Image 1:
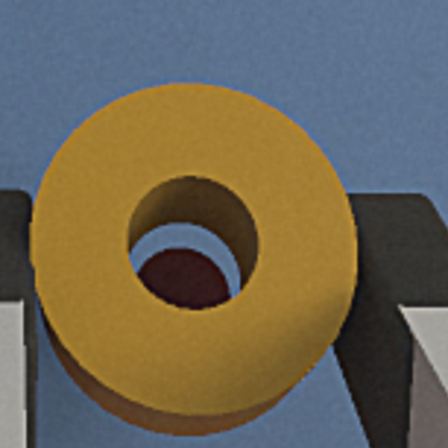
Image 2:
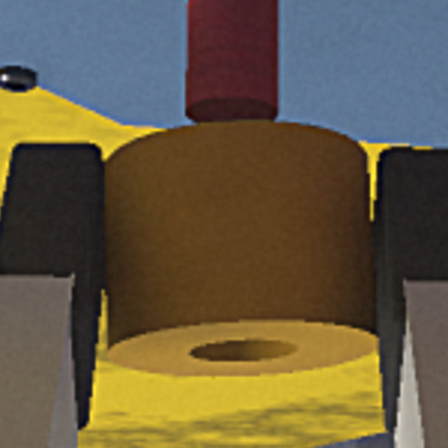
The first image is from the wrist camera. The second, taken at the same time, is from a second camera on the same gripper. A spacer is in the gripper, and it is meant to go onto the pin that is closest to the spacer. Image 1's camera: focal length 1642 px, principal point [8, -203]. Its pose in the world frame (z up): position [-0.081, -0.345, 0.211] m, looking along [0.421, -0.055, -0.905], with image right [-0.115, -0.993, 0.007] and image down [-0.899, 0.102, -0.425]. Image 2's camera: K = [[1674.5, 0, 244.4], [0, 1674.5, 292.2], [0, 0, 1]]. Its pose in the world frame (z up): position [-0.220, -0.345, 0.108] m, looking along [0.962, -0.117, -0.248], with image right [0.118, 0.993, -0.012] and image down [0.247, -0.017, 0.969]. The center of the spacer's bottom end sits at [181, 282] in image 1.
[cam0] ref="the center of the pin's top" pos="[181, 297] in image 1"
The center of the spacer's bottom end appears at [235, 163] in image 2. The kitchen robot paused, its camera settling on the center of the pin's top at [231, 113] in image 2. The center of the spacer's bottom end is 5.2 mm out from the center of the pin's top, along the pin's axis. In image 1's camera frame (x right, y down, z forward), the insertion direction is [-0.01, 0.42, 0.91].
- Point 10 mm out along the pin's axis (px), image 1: [192, 281]
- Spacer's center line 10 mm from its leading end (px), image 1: [187, 262]
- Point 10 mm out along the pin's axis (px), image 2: [230, 206]
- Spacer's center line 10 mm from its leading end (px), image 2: [239, 258]
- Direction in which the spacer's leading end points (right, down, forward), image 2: [-0.04, -0.97, 0.23]
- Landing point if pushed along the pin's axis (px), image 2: [236, 115]
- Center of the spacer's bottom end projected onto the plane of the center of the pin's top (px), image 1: [176, 290]
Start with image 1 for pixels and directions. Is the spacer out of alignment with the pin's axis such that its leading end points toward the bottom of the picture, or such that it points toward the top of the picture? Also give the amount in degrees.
0.8 degrees down
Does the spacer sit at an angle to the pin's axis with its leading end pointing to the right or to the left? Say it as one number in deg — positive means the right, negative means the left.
+3.2
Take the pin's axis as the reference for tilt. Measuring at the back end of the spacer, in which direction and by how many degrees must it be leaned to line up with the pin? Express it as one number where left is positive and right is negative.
-3.2°
